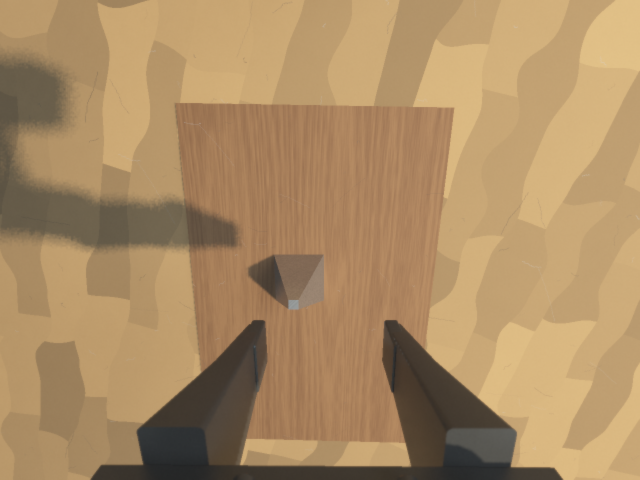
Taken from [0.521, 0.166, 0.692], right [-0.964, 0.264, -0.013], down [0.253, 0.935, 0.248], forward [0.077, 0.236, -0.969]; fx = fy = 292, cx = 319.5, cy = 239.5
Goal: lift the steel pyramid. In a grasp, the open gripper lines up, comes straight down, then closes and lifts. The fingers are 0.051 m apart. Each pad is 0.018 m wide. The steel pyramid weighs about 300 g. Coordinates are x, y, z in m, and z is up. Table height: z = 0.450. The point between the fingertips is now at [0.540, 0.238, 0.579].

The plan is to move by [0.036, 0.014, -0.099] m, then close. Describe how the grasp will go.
It's held firmly, and lifts cleanly.

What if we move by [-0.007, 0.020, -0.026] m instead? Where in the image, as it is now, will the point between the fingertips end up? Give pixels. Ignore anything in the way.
[346, 340]

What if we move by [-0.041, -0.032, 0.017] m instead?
[414, 264]
